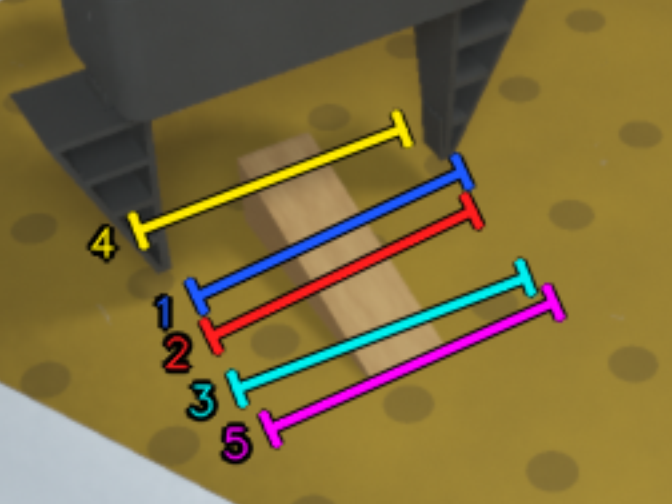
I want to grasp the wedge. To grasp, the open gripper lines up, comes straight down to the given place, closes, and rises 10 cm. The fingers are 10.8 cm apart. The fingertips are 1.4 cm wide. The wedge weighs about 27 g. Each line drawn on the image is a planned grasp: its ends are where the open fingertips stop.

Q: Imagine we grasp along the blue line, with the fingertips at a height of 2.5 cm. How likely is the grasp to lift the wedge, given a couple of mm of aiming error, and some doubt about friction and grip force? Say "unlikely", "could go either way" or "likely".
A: unlikely
